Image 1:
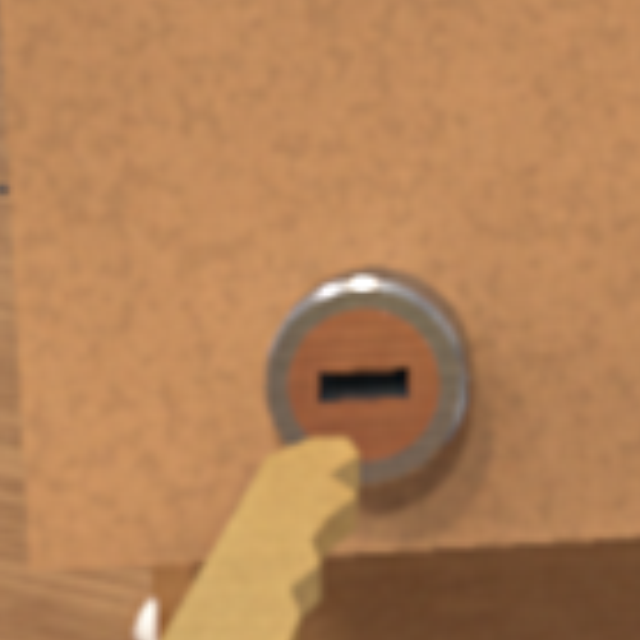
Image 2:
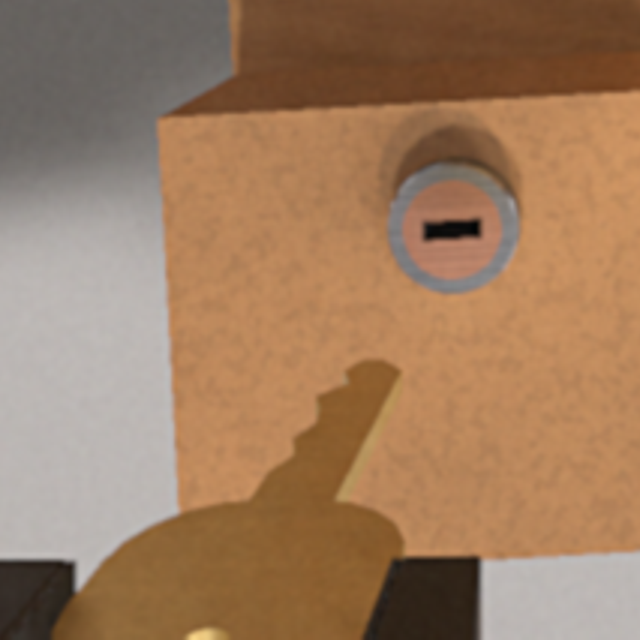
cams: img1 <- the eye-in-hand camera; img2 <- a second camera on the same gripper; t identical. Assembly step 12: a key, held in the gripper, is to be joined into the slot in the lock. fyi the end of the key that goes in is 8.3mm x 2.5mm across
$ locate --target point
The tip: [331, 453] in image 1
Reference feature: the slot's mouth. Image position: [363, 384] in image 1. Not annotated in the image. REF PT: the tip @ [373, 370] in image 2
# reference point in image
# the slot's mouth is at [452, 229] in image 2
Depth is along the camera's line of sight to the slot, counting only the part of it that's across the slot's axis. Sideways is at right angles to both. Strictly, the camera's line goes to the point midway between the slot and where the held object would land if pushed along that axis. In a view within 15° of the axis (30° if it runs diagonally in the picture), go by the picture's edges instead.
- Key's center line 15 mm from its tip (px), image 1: [282, 550]
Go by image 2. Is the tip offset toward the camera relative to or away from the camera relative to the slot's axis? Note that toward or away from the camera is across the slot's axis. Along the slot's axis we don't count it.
Away
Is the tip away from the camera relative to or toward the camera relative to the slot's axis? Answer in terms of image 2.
Away
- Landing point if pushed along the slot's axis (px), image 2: [422, 279]
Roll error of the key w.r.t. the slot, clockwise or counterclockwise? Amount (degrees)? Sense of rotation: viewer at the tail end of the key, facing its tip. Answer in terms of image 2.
2.8° clockwise
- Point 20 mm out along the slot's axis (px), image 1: [309, 485]
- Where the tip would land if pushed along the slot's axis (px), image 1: [409, 307]
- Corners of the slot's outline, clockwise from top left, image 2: [421, 221], [481, 217], [482, 238], [422, 241]
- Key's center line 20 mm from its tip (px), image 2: [325, 454]
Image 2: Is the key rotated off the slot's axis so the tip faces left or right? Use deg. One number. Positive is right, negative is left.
0.7
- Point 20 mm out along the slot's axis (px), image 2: [425, 279]
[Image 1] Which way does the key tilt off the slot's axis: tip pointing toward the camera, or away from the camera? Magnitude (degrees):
0.4° away
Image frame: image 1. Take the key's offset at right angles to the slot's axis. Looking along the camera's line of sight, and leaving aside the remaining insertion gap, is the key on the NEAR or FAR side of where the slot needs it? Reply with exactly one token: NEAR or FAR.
NEAR
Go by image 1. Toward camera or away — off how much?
8 mm toward the camera.
